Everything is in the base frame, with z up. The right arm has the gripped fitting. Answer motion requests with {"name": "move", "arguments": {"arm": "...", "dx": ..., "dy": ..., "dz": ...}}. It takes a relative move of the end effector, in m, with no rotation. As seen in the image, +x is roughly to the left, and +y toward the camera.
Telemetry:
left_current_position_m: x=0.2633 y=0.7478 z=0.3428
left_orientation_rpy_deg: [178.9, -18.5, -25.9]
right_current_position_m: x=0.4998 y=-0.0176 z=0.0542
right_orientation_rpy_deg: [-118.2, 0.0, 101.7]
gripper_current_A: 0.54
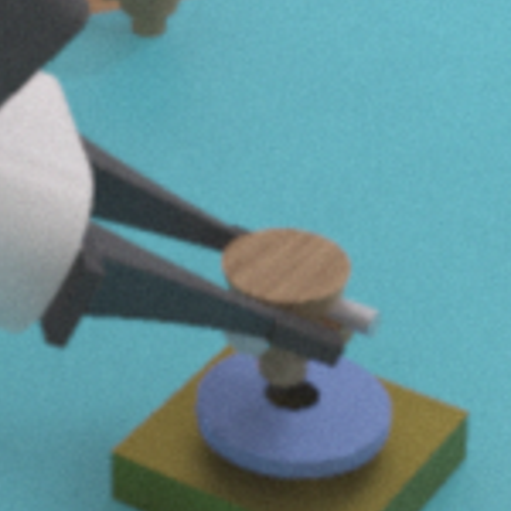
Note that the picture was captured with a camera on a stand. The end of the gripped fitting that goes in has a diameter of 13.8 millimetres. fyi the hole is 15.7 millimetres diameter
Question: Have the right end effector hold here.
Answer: {"name": "move", "arguments": {"arm": "right", "dx": 0.0000, "dy": 0.0000, "dz": 0.0000}}
